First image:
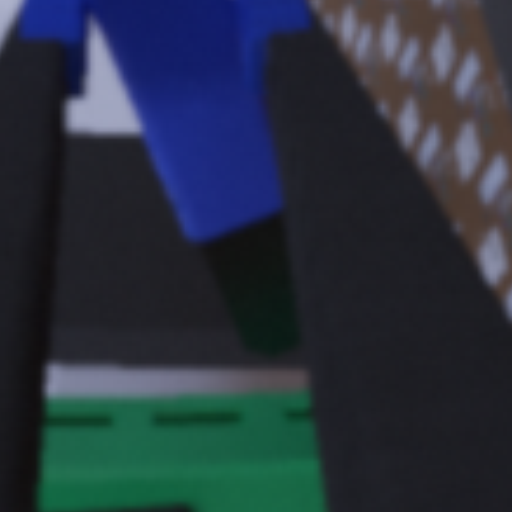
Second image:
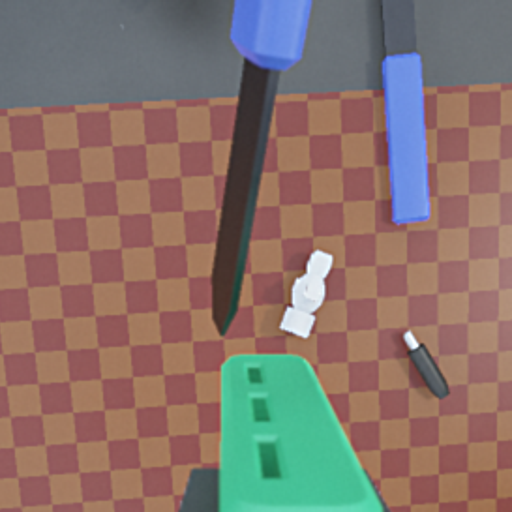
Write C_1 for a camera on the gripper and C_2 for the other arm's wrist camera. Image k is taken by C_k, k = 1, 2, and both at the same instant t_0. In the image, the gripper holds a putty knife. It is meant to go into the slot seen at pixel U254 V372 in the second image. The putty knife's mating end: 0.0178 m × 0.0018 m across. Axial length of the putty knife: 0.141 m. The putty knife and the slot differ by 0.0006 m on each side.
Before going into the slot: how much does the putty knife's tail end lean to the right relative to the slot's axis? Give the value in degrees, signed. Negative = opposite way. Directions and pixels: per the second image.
9

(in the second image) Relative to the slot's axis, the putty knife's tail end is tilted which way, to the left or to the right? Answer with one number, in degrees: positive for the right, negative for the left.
9

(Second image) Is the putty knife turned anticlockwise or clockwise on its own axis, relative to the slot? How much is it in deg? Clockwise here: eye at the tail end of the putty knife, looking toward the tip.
anticlockwise, 13°

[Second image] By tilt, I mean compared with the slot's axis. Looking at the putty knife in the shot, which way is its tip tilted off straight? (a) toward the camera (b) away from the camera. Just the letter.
b

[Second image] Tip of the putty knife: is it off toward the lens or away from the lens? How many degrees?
Away from the lens, 15°

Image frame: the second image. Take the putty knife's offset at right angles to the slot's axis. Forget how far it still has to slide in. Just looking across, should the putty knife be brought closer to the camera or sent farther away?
farther away

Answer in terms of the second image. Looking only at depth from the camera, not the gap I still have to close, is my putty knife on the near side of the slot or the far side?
It's on the near side.

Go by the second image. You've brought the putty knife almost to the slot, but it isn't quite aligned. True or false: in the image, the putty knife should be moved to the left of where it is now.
False

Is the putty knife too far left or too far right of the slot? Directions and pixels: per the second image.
left

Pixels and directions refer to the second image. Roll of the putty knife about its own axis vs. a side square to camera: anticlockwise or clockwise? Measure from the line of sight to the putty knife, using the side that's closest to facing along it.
anticlockwise
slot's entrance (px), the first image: [328, 410]
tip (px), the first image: [290, 349]
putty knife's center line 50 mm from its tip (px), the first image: [241, 216]
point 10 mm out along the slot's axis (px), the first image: [333, 382]
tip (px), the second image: [218, 327]
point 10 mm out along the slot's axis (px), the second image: [255, 329]
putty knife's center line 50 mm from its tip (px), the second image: [260, 69]
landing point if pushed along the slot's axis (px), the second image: [218, 381]
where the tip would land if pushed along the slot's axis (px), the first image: [286, 382]

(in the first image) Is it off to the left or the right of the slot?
left

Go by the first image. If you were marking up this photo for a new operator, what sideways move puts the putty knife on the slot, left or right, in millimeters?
Right, 10.0 mm
